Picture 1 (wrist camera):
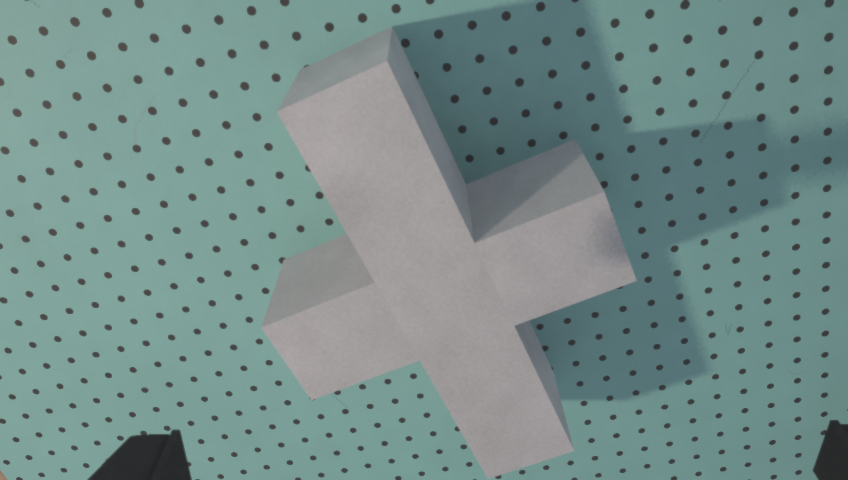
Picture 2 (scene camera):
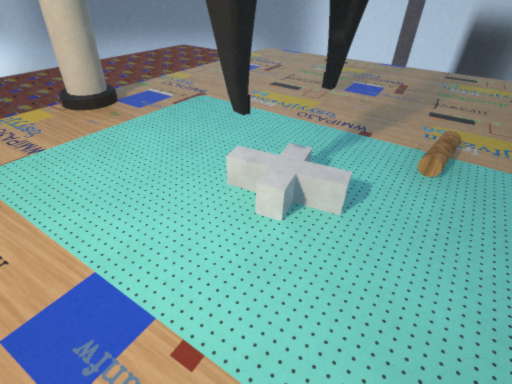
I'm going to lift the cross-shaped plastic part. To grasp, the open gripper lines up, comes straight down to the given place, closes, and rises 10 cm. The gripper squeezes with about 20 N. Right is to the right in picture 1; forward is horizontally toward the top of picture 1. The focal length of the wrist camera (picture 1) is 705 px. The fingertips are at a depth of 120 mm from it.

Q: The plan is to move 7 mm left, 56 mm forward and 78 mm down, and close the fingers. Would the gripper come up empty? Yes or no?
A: Yes

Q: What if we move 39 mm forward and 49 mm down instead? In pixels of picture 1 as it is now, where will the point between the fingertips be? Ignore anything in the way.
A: (488, 132)

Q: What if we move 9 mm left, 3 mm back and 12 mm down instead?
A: (449, 413)
